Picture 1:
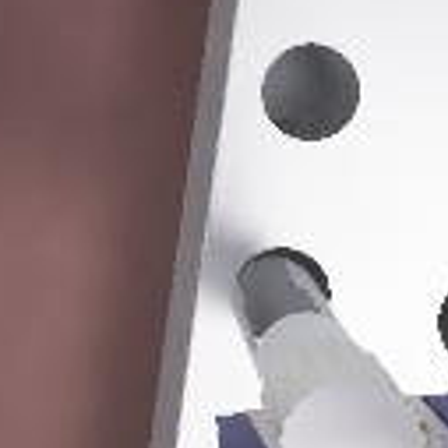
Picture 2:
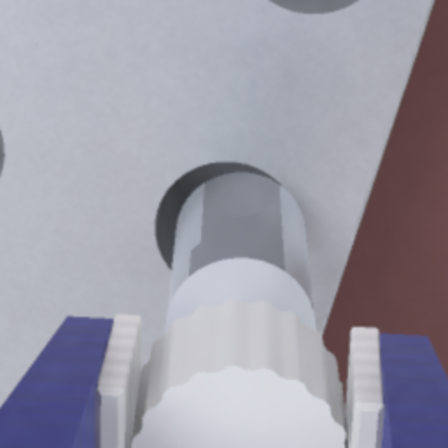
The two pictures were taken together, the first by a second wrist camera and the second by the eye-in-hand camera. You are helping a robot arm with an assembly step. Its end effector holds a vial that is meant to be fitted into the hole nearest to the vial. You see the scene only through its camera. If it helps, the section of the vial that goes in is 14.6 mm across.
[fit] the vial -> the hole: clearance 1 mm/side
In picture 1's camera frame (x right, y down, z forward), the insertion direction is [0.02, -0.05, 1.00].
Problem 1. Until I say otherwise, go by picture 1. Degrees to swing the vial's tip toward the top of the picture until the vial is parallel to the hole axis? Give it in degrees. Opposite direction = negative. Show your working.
Tip at [273, 298]
50 mm back along its center line: [337, 422]
If it were straight, that would be at [351, 405]
The difference has a component of 17.1 px toward the bottom of the picture
At about 7.6 px/mm, that's 17.1 / 7.6 = 2.3 mm
Its back end leans asin(2.3 / 50) = 3° that way, so its tip points toward the top of the picture
Answer: -3
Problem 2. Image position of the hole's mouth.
[281, 295]
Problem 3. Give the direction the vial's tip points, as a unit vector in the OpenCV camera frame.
[0.05, -0.10, 0.99]
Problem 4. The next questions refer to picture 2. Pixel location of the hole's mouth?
[226, 230]
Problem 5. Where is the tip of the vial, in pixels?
[240, 231]
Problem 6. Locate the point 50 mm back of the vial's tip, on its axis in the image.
[240, 422]
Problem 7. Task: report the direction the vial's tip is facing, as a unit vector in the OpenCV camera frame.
[0.06, -0.35, 0.93]
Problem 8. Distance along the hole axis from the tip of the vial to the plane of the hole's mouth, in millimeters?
0.5 mm
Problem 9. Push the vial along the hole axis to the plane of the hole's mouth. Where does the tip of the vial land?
[240, 229]
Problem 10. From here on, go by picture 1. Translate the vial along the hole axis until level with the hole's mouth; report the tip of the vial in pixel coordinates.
[272, 297]
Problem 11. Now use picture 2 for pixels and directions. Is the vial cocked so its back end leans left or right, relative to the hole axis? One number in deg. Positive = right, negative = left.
2
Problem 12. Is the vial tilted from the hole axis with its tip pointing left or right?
left
